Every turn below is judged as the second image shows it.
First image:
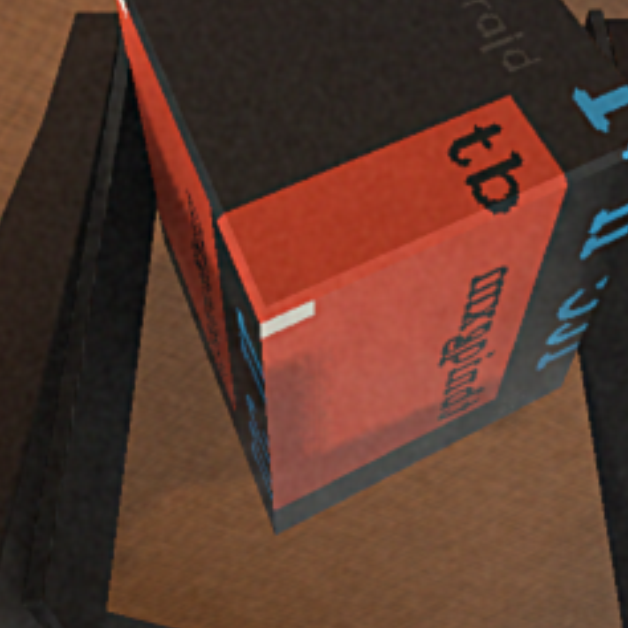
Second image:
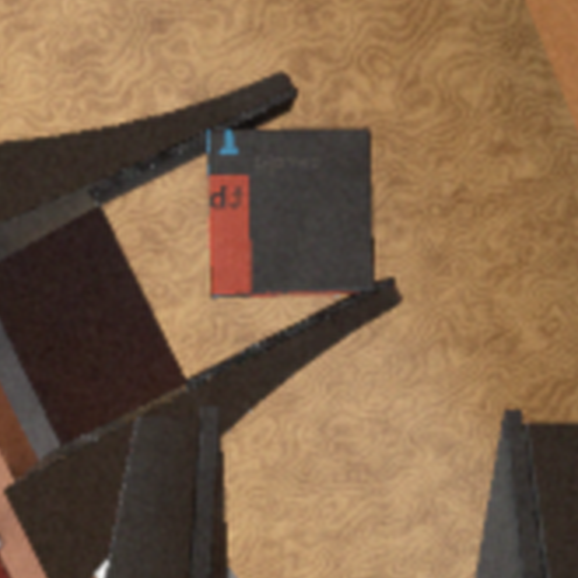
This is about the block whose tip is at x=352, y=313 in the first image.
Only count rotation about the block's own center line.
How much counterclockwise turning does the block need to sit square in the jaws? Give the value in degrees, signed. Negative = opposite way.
25
